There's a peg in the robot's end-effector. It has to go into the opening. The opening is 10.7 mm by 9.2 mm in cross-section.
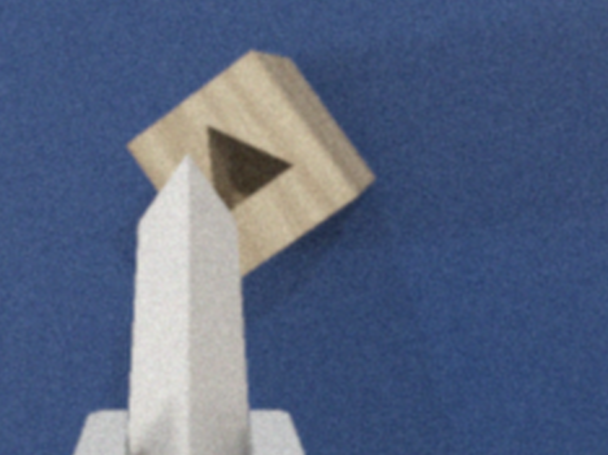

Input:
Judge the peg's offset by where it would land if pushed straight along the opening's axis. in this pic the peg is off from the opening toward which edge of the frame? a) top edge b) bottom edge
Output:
b
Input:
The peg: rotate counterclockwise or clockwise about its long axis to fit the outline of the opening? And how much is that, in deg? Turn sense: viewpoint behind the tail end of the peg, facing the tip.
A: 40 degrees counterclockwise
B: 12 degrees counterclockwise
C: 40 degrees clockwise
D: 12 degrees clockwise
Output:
A
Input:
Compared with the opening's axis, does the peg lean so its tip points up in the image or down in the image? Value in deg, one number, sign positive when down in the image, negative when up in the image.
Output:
-32
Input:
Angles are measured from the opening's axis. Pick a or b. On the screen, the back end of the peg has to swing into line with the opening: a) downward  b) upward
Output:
b
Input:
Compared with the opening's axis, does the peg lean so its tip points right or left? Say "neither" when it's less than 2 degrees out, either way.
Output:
left
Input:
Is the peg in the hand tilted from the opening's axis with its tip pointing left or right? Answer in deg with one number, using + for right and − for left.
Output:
-12
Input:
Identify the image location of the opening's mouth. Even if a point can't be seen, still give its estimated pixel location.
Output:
[238, 170]
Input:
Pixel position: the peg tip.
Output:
[188, 200]
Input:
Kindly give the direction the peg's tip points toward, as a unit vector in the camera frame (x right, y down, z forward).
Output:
[-0.01, -0.59, 0.81]
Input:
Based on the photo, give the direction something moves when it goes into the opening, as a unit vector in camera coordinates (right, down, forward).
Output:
[0.24, -0.07, 0.97]
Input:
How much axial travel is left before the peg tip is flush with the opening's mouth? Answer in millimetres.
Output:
Can't tell exactly from nearly end-on: probably 1 to 14 mm. A side view would settle it.
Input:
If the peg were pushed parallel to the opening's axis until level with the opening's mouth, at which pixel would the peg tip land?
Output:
[209, 191]
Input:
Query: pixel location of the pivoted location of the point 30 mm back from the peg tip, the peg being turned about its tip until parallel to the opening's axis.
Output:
[88, 238]
